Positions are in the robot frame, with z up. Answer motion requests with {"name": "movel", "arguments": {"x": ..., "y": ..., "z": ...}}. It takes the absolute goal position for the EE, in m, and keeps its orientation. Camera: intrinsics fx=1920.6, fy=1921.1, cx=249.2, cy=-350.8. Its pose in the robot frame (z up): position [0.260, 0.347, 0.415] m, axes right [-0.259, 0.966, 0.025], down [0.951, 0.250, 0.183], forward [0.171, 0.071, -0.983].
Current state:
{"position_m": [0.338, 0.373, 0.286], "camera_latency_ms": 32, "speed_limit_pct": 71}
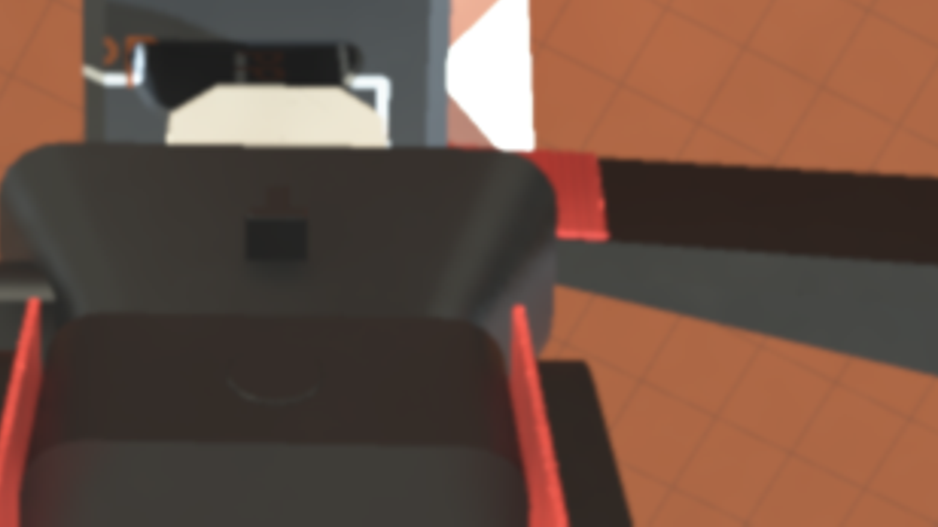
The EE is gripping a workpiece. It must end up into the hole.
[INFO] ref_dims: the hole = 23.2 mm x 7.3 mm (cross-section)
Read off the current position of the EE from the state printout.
[0.338, 0.373, 0.286]
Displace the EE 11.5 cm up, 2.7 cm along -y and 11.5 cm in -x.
{"name": "movel", "arguments": {"x": 0.223, "y": 0.346, "z": 0.401}}
